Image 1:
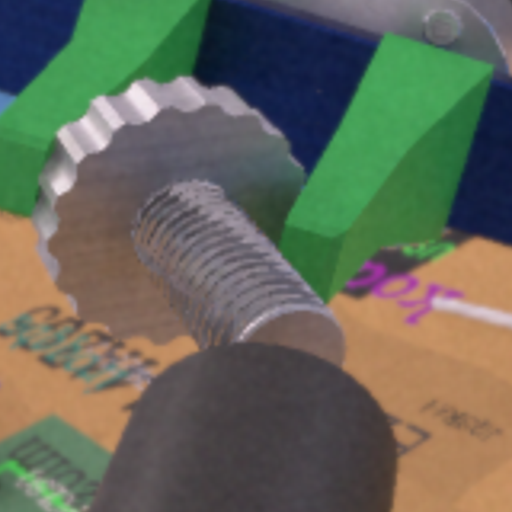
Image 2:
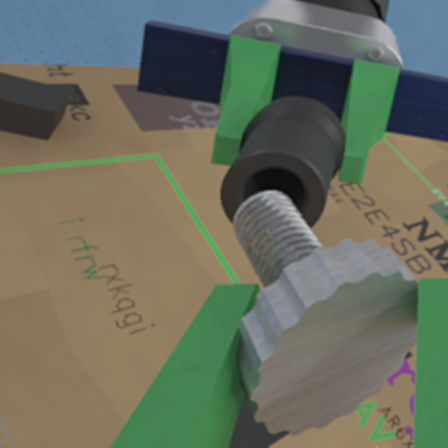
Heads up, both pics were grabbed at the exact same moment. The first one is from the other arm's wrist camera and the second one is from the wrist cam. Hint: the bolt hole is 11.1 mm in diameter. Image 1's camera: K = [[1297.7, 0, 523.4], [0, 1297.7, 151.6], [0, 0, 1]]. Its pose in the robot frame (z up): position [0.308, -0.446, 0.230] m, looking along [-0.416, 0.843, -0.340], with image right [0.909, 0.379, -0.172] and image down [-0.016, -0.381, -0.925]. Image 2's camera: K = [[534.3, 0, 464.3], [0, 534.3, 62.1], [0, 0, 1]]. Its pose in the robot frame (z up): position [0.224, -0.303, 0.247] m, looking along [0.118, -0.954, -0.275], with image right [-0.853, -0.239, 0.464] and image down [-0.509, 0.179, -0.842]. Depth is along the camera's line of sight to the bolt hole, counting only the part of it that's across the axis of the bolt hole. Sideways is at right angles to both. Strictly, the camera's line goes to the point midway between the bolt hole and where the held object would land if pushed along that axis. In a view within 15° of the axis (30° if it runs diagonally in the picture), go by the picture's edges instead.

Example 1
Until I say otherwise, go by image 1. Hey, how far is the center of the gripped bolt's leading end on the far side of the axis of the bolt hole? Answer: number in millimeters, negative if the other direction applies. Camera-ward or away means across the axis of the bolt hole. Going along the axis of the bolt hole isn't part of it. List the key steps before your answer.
Image 1: leading end at (289, 363), bolt hole at (264, 451)
Image 2: leading end at (262, 215), bolt hole at (273, 197)
Let g be the gap along the axis, d the offset away from image 1's camera, and s the offset to the right in image 1
s ≈ 0.0 mm
In image 1 it looks 6.7 mm out along the axis: 0.65 g - 0.76 d = 6.7
In image 2 it looks 3.2 mm out along the axis: 0.51 g + 0.78 d + 0.36 s = 3.2
Solving: g = 8.6 mm, d = -1.5 mm
Answer: -1.5
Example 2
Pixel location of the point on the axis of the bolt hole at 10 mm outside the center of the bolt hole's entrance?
(288, 367)
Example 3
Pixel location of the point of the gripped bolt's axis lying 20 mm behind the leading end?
(201, 249)
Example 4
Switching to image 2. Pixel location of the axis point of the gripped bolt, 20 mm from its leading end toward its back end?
(310, 293)
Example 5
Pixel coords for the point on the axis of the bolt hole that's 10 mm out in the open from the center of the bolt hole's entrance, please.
(261, 227)
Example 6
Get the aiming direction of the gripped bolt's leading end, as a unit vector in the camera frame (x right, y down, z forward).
[-0.61, -0.36, 0.70]
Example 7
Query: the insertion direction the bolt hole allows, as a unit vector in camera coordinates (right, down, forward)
[-0.13, -0.26, 0.96]
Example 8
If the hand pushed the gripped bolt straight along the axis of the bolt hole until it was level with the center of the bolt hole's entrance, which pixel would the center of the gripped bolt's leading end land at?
(272, 190)
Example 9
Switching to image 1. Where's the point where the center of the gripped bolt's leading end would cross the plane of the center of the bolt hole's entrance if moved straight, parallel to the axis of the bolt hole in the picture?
(269, 435)
